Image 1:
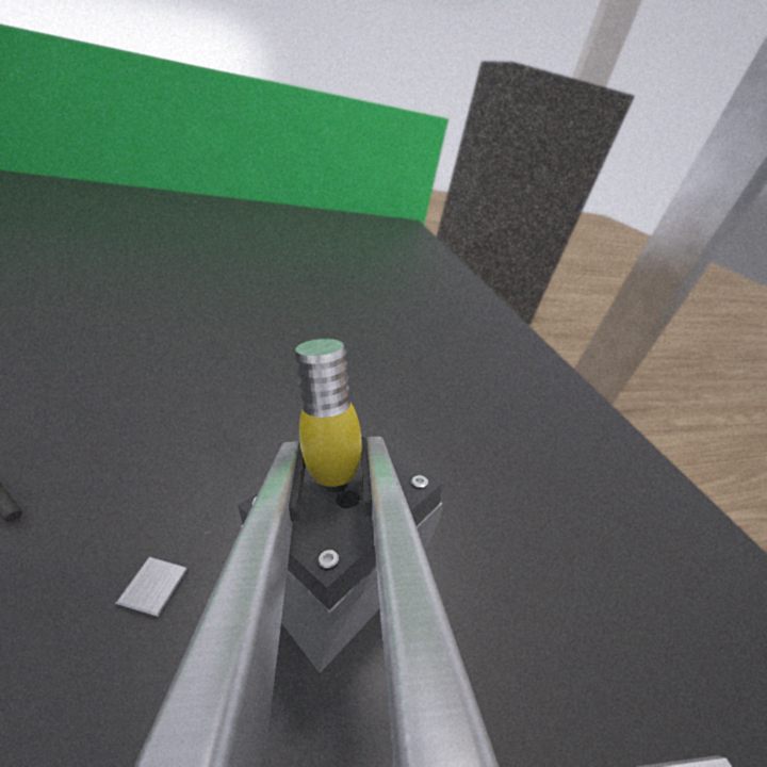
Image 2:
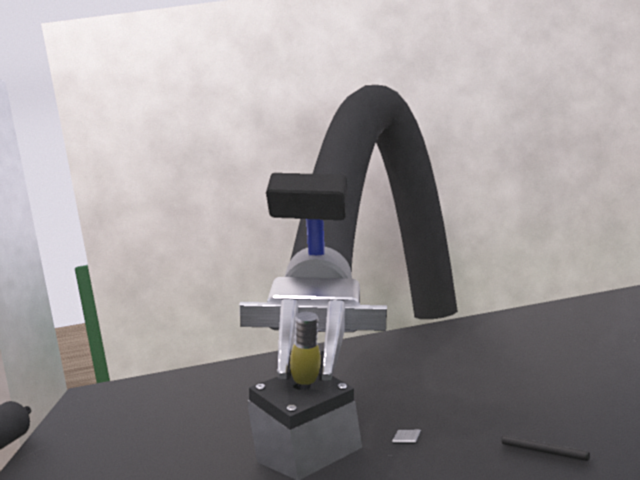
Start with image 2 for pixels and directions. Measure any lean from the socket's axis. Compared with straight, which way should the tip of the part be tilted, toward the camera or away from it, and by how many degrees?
Toward the camera, 2°
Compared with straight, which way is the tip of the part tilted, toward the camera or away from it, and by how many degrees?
Away from the camera, 2°
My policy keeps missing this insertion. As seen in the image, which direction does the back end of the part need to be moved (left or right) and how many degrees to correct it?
Left, 2 degrees
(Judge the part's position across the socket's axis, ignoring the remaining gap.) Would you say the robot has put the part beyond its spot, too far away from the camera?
No
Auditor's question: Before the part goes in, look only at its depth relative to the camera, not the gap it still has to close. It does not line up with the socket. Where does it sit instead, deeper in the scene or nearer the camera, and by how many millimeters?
Nearer the camera, 4.7 mm
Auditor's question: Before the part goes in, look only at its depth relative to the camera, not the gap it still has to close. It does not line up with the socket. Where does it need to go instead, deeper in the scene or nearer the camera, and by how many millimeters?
Deeper in the scene, 4.7 mm
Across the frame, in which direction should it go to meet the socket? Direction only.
left
